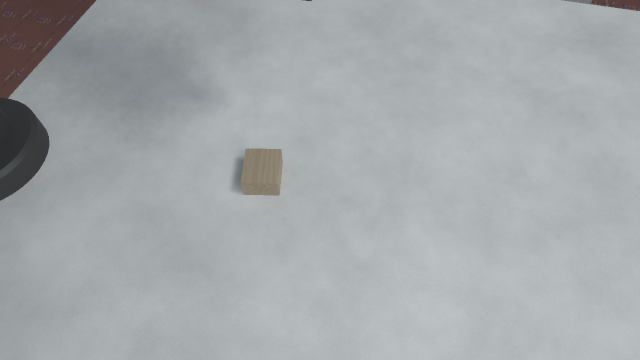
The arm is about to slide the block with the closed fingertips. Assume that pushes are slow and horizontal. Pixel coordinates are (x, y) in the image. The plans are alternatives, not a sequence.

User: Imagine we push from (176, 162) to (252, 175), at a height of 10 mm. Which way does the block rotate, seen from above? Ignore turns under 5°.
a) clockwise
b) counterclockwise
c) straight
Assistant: b

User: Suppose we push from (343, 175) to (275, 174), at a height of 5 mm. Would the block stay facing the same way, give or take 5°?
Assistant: Yes.

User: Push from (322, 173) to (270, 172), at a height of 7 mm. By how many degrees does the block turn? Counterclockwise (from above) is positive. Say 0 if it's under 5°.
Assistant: 0

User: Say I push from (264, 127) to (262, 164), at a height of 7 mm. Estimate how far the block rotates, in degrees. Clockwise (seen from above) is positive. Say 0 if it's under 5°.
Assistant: 0
